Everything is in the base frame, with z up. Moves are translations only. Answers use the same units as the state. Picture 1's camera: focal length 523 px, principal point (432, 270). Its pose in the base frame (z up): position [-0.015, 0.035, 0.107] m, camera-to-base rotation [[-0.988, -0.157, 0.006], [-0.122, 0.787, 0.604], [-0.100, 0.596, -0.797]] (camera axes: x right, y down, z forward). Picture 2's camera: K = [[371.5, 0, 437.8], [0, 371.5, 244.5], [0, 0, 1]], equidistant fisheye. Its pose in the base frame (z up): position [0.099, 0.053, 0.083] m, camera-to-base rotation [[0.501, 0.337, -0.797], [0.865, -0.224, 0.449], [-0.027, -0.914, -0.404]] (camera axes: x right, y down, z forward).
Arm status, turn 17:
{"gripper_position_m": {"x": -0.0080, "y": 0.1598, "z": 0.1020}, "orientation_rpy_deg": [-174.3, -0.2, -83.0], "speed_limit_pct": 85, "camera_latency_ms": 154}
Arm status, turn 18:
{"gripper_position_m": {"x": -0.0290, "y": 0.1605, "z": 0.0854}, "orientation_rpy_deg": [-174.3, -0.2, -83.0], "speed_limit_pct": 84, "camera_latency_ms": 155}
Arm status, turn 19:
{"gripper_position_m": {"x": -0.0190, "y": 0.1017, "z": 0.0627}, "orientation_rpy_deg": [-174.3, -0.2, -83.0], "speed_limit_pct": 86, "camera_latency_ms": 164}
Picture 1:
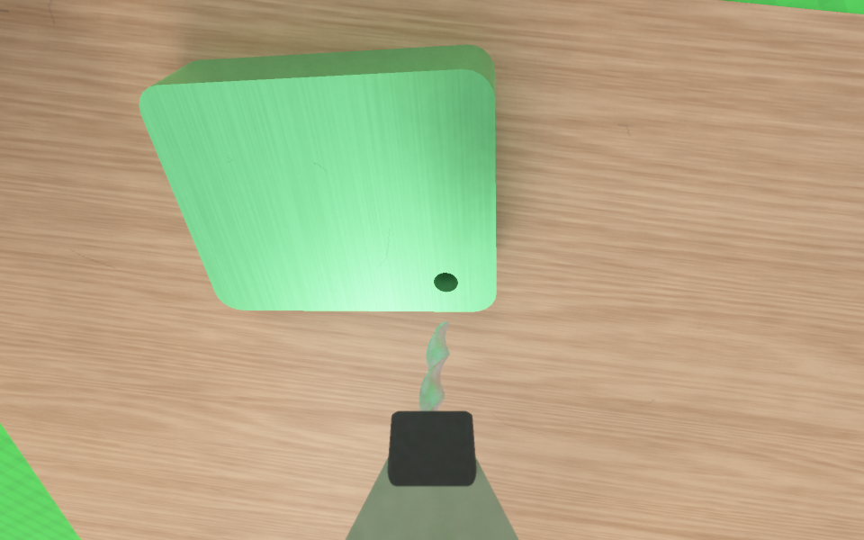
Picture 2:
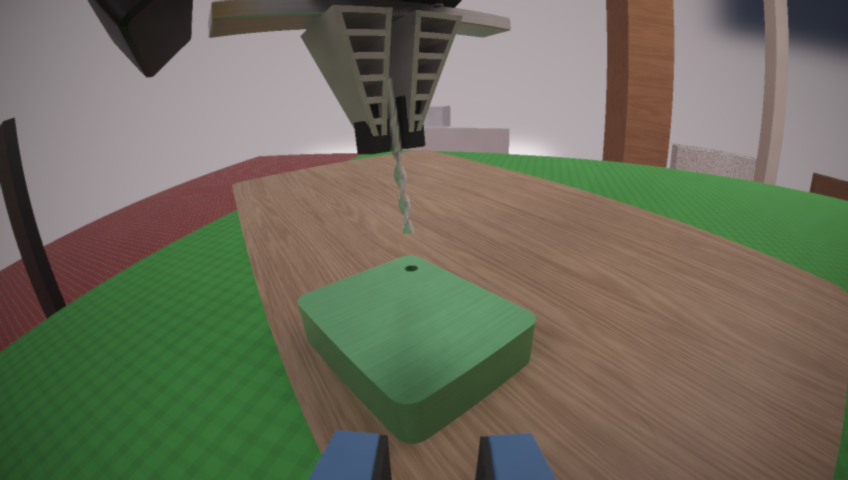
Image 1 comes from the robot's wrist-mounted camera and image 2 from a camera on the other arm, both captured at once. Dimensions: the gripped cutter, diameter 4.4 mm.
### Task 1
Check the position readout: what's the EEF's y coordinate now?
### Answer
0.1017
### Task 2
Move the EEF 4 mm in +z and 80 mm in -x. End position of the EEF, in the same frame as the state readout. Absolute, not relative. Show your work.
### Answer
Now at {"x": -0.0190, "y": 0.1017, "z": 0.0627}
Move by {"x": -0.0800, "y": 0.0000, "z": 0.0040}
x: -0.0190 - 0.0800 = -0.0990
y: 0.1017 + 0.0000 = 0.1017
z: 0.0627 + 0.0040 = 0.0667
Final answer: {"x": -0.0990, "y": 0.1017, "z": 0.0667}
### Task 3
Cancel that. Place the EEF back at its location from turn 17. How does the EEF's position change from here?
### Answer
{"x": 0.0110, "y": 0.0581, "z": 0.0393}
